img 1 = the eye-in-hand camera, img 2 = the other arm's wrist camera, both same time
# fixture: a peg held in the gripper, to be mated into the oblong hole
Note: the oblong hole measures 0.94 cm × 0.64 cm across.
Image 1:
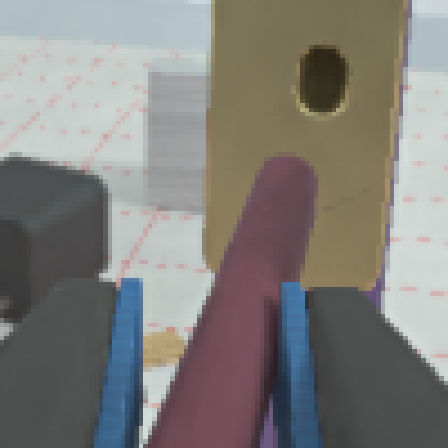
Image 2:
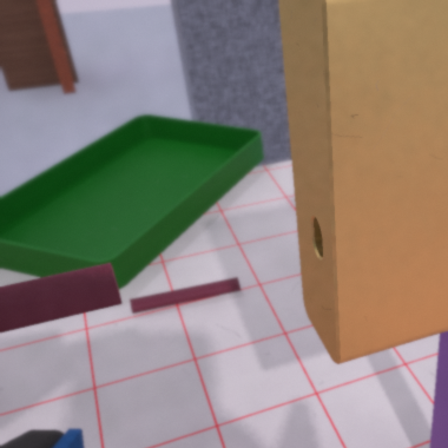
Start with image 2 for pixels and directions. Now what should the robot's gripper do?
It's lined up and straight, so slide it straight in.
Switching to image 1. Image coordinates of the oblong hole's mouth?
(322, 81)
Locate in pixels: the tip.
(286, 198)
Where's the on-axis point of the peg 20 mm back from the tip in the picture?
(254, 295)
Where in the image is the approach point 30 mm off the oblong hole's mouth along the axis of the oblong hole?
(298, 157)
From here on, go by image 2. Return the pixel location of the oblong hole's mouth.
(316, 237)
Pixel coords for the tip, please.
(116, 283)
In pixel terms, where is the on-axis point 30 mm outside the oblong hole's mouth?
(176, 270)
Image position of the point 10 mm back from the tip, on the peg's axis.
(60, 296)
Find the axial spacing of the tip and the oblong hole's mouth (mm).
41.4
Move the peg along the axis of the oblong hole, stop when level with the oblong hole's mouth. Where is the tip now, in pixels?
(316, 237)
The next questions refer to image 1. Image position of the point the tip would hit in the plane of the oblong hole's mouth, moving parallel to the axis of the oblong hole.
(322, 81)
